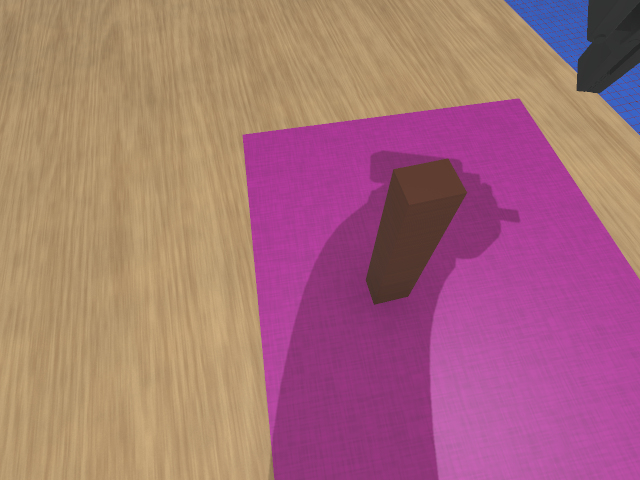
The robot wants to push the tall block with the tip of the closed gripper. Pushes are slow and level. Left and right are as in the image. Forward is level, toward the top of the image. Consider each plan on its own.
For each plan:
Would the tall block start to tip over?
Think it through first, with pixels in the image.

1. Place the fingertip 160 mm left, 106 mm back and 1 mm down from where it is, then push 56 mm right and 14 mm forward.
Center of mass: (402, 248)
Path: (316, 233) to (435, 207)
The push is 108 mm up, and the edge of the base is 13 mm past the center of mass.
Tipping takes table friction over about 0.1, and most tables have more.
Answer: Yes

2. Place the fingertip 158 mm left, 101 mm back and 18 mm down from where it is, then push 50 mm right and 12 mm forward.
Center of mass: (402, 248)
Path: (320, 242) to (416, 221)
The push is 90 mm up, and the edge of the base is 13 mm past the center of mass.
Tipping takes table friction over about 0.1, and most tables have more.
Answer: Yes
